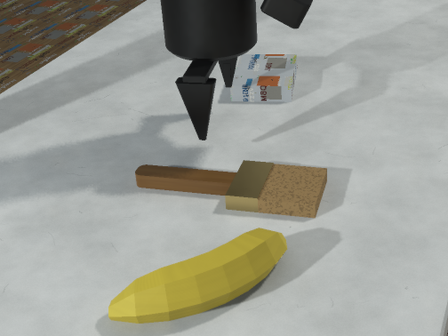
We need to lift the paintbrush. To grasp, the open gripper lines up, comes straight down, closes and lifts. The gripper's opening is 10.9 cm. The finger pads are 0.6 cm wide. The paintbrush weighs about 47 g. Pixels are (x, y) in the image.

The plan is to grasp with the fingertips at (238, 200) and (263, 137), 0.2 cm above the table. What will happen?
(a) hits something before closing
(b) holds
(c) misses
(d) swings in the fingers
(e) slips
a
